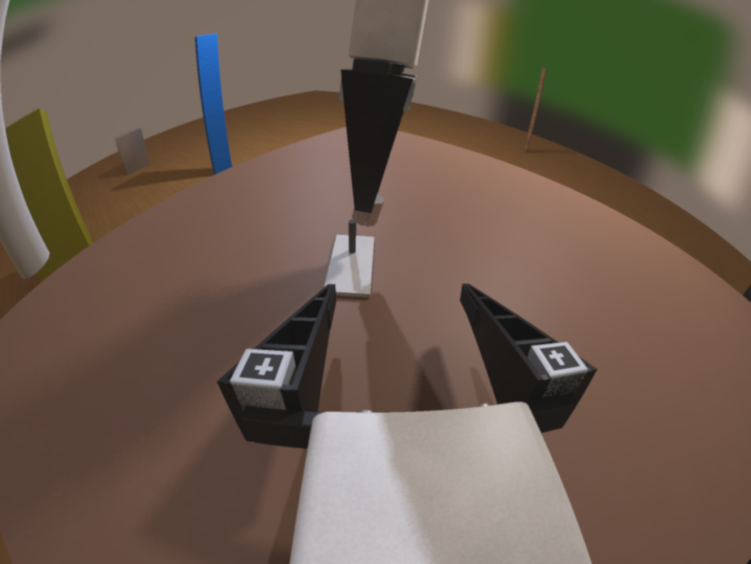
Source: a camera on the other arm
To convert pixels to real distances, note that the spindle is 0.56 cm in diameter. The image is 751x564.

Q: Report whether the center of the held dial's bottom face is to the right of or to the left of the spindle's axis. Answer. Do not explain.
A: right
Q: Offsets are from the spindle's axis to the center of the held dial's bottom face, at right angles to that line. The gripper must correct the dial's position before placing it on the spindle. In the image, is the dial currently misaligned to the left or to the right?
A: To the right
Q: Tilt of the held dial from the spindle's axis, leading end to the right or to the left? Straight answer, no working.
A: left
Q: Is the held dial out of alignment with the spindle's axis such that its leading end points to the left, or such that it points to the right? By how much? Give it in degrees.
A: left, 13°
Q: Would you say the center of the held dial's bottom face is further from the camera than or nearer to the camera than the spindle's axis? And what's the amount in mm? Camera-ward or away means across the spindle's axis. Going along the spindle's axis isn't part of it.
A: nearer, 1 mm
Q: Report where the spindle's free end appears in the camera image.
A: [352, 221]
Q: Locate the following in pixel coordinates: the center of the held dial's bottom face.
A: [364, 219]
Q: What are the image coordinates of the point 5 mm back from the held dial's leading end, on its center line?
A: [365, 213]
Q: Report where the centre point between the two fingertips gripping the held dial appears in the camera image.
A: [366, 202]
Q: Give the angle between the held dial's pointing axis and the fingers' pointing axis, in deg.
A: 8°
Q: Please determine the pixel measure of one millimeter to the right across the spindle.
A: 1.4
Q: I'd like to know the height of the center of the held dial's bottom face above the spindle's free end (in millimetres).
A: 2 mm
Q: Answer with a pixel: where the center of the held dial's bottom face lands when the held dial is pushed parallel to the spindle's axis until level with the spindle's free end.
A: [364, 222]
